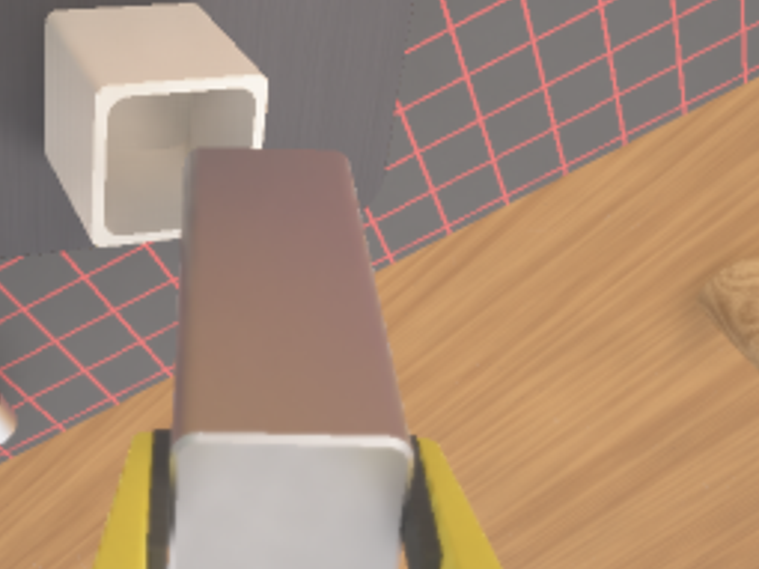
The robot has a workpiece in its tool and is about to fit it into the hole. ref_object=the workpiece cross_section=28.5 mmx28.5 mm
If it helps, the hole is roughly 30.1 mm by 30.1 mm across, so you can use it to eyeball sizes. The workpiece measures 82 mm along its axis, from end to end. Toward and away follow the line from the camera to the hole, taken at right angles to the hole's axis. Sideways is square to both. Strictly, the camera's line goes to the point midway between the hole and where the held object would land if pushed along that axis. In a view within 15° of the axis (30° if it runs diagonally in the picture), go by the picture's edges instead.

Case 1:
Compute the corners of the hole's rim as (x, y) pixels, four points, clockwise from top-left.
[107, 97], [258, 86], [244, 221], [102, 238]
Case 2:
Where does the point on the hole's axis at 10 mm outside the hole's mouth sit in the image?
[196, 187]
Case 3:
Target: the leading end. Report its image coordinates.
[263, 220]
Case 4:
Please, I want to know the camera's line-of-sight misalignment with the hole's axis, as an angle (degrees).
33
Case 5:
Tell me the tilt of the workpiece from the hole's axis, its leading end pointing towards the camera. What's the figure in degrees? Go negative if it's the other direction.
-14
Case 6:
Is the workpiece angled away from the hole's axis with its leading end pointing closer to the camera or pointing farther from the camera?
farther
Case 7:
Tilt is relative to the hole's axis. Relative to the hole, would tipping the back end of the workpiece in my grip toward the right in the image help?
Yes
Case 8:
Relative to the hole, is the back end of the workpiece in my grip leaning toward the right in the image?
No
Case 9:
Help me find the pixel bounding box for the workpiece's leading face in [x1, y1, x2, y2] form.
[186, 148, 346, 288]
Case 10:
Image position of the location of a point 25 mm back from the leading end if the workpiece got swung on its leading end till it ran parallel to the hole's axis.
[321, 296]
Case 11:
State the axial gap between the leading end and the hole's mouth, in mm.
30
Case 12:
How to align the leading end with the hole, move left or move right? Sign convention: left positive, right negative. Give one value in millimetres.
+6
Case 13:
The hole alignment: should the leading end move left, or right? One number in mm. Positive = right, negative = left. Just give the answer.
-6
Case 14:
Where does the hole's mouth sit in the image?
[179, 163]
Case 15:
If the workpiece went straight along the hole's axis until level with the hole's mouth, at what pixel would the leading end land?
[207, 146]
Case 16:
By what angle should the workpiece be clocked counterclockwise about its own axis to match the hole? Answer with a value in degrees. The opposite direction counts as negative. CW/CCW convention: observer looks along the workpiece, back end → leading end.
-2
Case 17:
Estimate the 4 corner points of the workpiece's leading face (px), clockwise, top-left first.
[188, 148], [346, 152], [334, 288], [186, 284]
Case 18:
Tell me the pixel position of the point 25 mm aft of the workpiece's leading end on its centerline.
[269, 293]
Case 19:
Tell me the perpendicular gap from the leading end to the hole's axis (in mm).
6
